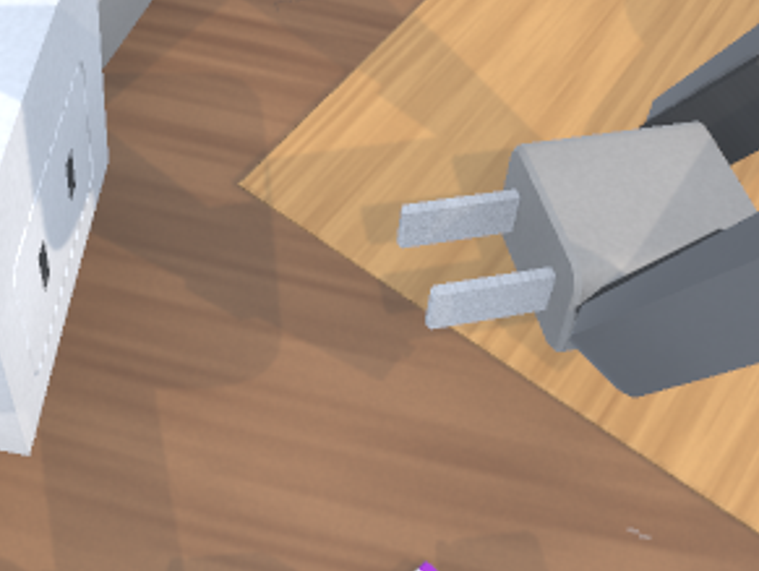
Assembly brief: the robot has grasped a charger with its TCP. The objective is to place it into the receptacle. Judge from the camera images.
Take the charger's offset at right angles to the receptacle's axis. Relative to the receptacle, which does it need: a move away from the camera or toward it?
toward
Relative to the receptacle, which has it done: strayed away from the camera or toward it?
away
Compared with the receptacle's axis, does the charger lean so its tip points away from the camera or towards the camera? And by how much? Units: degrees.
Towards, 9°
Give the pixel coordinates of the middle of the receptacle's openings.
(57, 219)
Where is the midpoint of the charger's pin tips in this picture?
(413, 266)
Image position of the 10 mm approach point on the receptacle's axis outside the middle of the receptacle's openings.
(142, 233)
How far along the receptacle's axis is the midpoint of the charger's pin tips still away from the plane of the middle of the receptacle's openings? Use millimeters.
42 mm
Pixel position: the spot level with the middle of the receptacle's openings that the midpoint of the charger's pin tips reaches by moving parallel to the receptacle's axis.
(68, 212)
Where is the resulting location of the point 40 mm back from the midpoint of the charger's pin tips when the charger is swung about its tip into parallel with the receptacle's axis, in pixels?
(728, 313)
